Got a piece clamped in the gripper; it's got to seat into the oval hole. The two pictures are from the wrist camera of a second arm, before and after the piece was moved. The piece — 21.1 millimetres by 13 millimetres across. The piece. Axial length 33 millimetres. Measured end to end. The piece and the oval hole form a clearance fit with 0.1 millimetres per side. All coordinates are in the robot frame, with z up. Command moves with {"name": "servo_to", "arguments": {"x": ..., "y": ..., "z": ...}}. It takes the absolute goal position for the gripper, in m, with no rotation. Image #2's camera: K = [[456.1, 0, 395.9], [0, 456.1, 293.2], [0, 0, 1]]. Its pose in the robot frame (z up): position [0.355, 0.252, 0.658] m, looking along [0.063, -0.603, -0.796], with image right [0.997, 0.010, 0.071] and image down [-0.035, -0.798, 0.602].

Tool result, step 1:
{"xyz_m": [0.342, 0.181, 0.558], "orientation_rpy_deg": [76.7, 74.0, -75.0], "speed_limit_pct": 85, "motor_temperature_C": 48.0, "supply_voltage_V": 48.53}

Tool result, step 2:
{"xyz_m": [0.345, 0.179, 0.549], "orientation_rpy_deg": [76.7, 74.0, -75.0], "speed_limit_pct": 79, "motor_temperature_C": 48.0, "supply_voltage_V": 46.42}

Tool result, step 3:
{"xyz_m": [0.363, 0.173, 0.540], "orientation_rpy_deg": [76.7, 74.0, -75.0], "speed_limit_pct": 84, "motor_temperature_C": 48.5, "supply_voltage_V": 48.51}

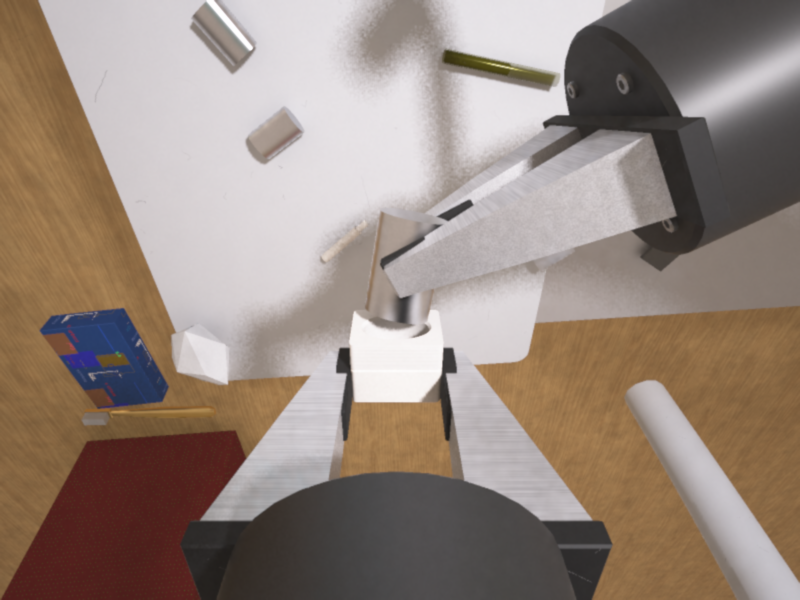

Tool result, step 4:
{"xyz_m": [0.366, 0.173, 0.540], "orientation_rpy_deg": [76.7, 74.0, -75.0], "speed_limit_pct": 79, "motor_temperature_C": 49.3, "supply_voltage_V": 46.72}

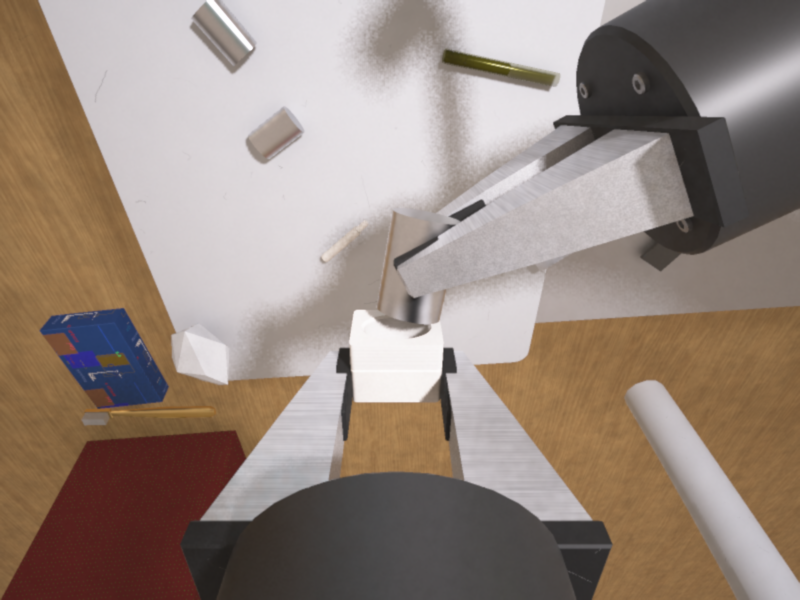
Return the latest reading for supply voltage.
46.72 V
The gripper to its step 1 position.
{"name": "servo_to", "arguments": {"x": 0.342, "y": 0.181, "z": 0.558}}
